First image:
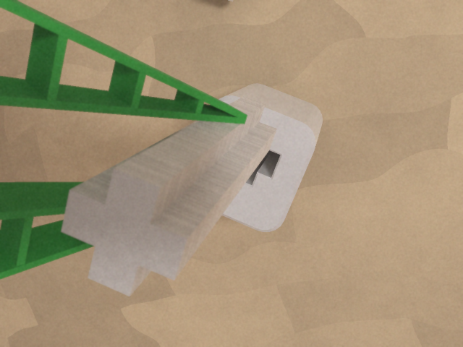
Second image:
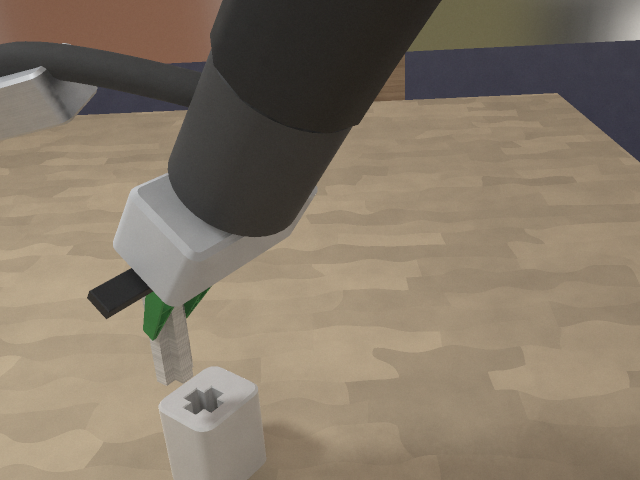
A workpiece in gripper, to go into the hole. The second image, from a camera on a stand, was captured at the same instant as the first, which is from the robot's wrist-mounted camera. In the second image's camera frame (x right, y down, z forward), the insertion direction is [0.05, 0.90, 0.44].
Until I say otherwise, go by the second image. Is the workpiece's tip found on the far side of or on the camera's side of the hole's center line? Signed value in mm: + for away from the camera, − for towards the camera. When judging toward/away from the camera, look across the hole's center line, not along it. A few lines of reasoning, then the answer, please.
The second image: tip at x=175, y=374, hole at x=203, y=399
The first image: tip at x=244, y=128, hole at x=249, y=156
Let g be the gap along the axis, d the offset away from the second image's camera, and s the offset to the right in the second image
s ≈ -13.1 mm
In the second image it looks 16.9 mm out along the axis: 0.78 g + 0.62 d + 0.01 s = 16.9
In the first image it looks -7.0 mm across the axis (right is positive): 0.95 d - 0.32 s = -7.0
Solving: g = 31.2 mm, d = -11.8 mm
=> -11.8
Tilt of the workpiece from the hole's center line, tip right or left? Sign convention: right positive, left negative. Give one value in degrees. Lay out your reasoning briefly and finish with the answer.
Tip at x=175, y=374
30 mm back along its center line: x=168, y=328
If it were straight, that would be at x=167, y=328
The difference has a component of 0.8 px right
At about 1.92 px/mm, that's 0.8 / 1.92 = 0.4 mm
Its tail end leans asin(0.4 / 30) = 1° that way, so its tip points left
=> -1
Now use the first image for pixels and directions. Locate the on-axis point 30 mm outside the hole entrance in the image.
x=232, y=176
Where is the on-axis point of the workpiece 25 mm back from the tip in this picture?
x=225, y=145
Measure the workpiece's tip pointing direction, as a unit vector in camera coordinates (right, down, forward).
[0.24, -0.28, 0.93]
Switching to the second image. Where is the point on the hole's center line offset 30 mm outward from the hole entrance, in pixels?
x=197, y=358
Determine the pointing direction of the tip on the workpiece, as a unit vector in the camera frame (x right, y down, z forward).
[0.04, 0.90, 0.44]
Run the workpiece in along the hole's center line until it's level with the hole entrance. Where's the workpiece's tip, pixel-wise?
x=183, y=417
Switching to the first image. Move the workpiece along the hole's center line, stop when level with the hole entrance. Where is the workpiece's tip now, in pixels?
x=261, y=114
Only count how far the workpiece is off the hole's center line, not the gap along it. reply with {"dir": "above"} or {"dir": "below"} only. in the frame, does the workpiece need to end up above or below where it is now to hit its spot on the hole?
{"dir": "below"}
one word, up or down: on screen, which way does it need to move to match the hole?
down
